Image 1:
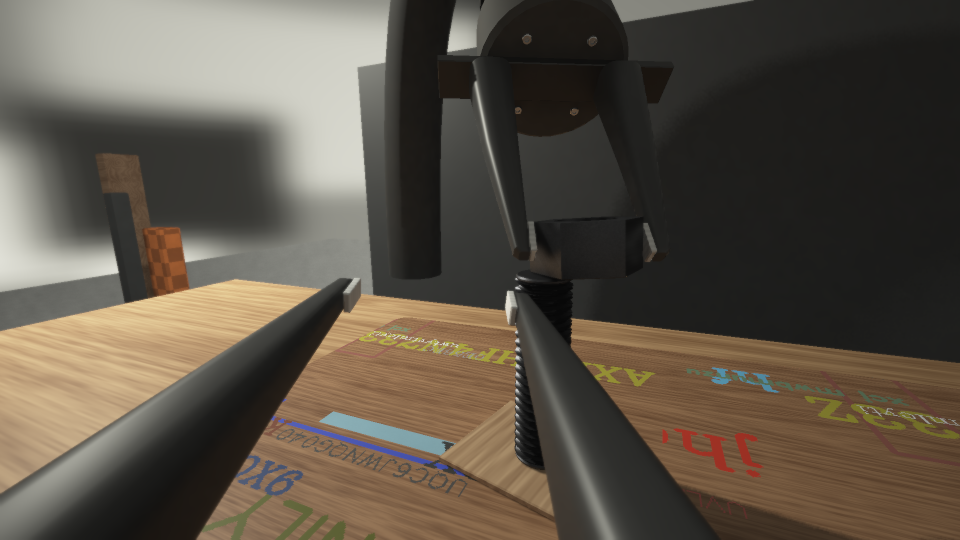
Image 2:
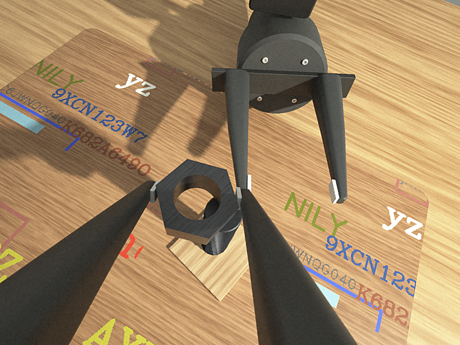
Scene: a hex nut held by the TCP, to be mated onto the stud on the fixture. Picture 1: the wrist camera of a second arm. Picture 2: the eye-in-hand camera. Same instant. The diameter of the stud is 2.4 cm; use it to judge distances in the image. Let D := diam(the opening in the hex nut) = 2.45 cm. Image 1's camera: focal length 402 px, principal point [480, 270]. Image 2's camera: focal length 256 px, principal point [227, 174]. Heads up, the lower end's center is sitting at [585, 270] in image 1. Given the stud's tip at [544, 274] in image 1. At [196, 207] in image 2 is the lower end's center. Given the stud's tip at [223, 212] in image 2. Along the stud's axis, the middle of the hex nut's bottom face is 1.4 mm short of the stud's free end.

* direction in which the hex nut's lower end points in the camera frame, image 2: [-0.15, 0.40, 0.91]
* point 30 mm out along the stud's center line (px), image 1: [545, 199]
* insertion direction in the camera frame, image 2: [-0.11, 0.44, 0.89]
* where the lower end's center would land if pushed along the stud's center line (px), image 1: [585, 273]
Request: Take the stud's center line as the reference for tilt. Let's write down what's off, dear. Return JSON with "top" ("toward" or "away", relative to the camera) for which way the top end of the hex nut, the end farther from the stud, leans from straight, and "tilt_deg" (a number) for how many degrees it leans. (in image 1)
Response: {"top": "away", "tilt_deg": 2}
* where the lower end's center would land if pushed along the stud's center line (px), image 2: [196, 208]
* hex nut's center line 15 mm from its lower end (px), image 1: [585, 233]
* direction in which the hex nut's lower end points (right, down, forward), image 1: [0.06, 0.99, 0.16]
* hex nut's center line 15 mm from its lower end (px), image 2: [197, 199]
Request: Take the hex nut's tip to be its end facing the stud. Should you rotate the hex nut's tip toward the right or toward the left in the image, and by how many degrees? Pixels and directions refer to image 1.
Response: Toward the left, 3°
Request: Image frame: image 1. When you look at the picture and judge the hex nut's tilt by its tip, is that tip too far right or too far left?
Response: The tip is too far right.
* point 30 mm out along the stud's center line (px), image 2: [230, 193]
